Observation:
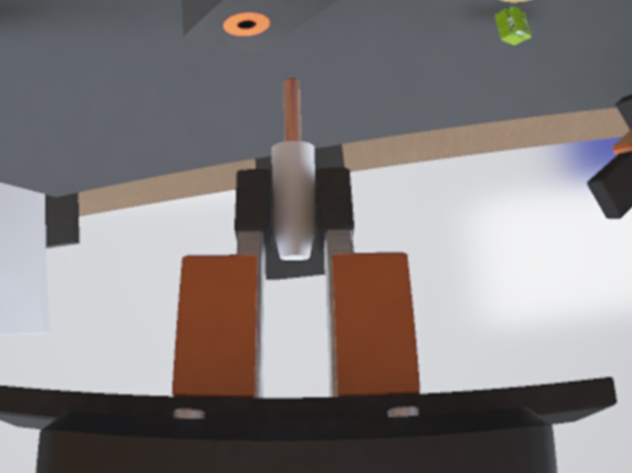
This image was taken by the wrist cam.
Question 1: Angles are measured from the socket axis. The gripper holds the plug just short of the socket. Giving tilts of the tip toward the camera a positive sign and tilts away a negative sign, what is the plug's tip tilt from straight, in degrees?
-2°
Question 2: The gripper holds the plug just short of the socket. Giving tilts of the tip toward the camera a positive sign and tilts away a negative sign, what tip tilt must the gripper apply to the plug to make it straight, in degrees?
+2°
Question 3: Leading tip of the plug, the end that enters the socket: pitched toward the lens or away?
Away
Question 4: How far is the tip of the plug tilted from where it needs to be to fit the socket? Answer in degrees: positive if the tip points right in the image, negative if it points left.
+5°
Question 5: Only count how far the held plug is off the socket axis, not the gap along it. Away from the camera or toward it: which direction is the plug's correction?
Toward the camera.
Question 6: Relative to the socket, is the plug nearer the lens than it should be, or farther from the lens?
Farther
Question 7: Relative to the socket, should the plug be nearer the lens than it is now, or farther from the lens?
Nearer
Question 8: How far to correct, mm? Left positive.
9 mm
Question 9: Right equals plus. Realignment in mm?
-9 mm
